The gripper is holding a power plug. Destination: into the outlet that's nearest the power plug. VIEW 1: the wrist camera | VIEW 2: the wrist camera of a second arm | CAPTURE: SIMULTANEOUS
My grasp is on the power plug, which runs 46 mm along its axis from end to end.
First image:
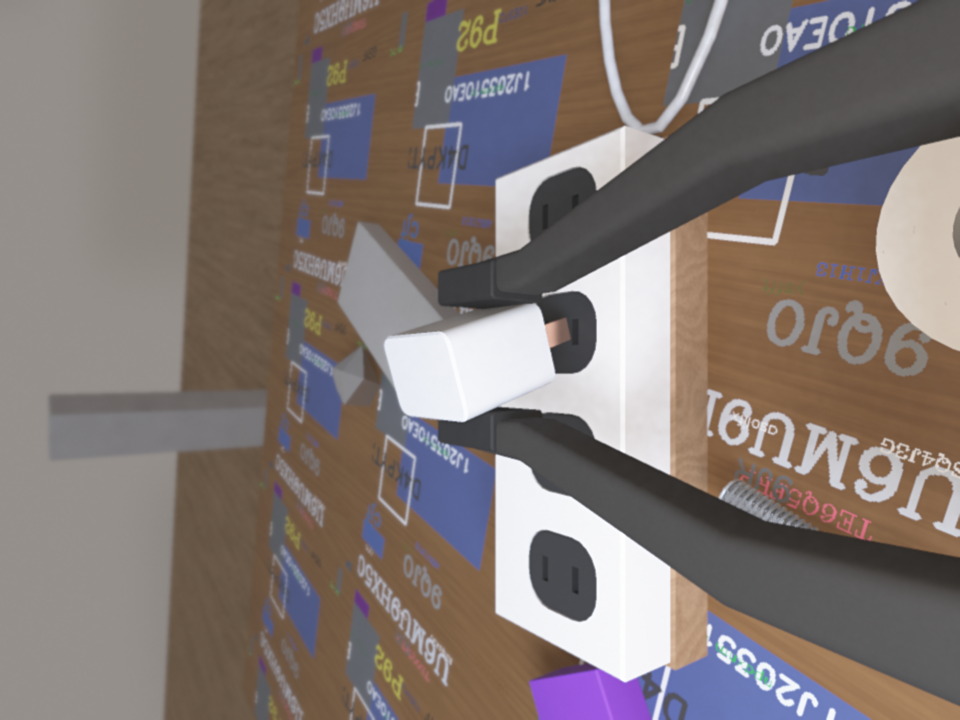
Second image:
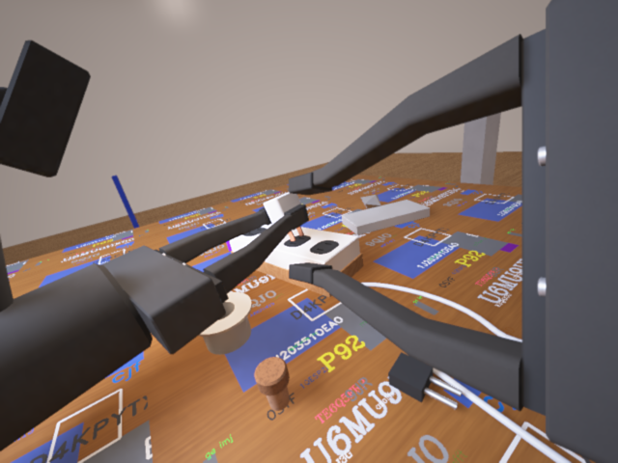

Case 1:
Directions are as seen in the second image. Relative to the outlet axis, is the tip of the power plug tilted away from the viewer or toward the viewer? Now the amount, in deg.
Toward, 11°

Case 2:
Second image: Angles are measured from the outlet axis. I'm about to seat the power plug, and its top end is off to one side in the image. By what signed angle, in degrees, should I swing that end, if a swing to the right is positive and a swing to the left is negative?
13°

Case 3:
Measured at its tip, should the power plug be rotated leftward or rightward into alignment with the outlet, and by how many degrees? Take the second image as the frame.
Leftward, 13°

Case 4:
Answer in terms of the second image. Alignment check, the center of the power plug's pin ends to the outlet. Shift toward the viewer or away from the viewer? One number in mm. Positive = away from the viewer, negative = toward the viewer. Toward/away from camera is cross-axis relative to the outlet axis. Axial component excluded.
0

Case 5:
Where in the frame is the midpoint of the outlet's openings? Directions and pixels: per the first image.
(559, 333)

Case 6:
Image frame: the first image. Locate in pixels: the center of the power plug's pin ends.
(551, 329)

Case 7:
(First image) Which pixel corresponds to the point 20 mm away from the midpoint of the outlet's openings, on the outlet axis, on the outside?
(505, 330)

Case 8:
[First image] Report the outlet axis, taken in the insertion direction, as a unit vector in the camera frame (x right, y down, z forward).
[0.81, 0.00, 0.59]

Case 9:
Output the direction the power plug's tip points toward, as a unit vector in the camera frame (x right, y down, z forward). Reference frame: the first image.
[0.76, -0.29, 0.59]

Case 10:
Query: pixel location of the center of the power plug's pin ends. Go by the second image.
(298, 238)

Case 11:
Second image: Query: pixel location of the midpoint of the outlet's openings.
(297, 240)

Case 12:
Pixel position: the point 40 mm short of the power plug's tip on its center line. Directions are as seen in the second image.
(281, 202)

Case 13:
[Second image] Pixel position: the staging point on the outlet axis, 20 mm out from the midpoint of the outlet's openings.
(294, 222)

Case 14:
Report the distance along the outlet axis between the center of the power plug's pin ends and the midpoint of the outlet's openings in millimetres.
3 mm

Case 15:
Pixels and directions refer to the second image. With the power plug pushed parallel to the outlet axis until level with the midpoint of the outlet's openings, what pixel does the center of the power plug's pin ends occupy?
(298, 240)

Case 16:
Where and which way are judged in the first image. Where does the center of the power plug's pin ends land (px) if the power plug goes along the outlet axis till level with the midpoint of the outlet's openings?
(558, 329)

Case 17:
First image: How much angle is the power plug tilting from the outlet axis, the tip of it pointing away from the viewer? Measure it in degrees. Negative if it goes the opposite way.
3
